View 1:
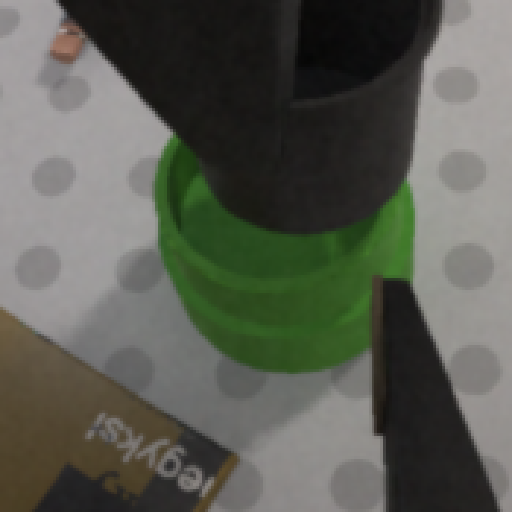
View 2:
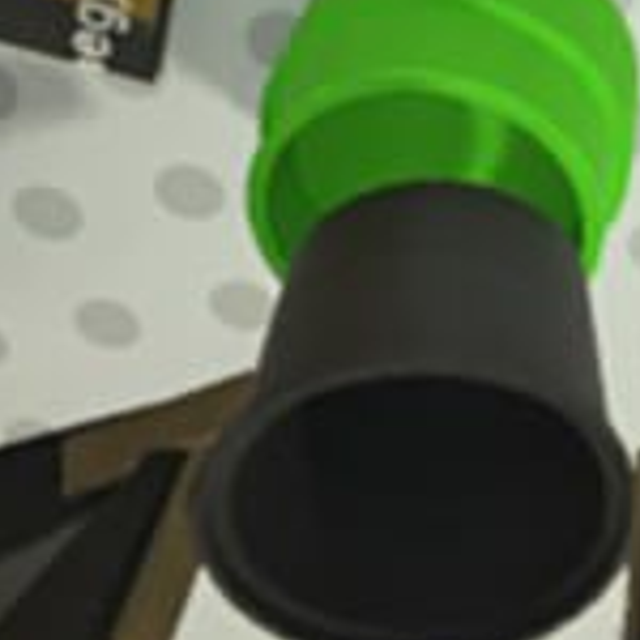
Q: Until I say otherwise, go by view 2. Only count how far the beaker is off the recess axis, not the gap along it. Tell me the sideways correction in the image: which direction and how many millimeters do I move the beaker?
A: Left, 3.3 mm
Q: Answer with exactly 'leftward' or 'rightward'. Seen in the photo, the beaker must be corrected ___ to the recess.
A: leftward
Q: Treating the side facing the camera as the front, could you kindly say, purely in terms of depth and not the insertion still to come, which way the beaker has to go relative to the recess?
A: Toward the front
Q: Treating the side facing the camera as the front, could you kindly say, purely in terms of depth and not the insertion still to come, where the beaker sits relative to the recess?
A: Behind it
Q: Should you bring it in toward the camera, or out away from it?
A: In toward the camera
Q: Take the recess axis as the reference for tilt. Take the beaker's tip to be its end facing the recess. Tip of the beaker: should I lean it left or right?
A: Right.
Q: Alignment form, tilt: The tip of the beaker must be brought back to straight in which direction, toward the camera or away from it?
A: The tip must be brought back 2° toward the camera.
